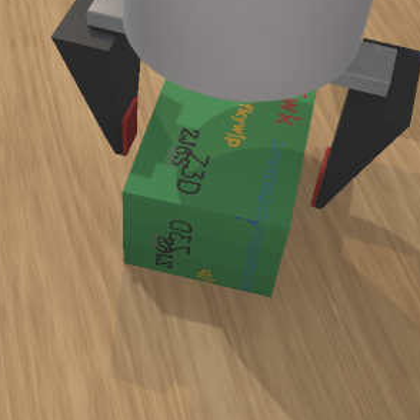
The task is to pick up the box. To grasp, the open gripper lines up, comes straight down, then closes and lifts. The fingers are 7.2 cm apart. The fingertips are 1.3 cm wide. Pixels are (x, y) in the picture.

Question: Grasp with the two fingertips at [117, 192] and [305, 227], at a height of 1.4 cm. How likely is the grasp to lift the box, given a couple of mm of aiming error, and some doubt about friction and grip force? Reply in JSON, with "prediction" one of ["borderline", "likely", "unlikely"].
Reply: {"prediction": "likely"}
